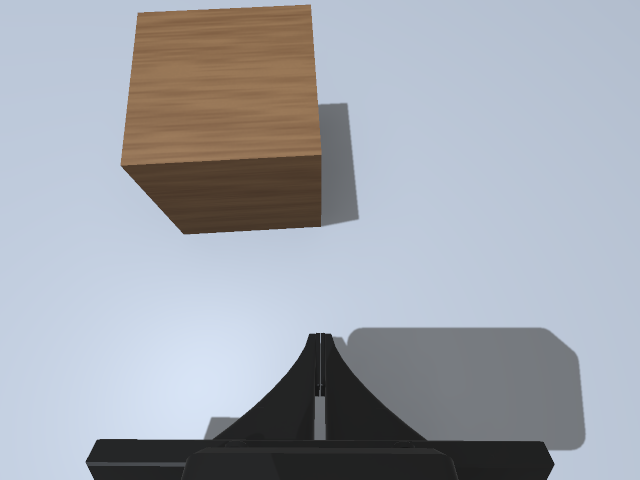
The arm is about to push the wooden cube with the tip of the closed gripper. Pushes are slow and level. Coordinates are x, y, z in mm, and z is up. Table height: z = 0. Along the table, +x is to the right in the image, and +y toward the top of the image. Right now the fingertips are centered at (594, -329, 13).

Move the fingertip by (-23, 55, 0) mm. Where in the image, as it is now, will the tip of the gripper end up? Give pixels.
(258, 185)

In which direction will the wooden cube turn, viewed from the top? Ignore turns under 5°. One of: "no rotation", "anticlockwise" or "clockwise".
no rotation

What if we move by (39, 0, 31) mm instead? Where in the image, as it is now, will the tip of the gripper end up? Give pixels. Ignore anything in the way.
(476, 325)
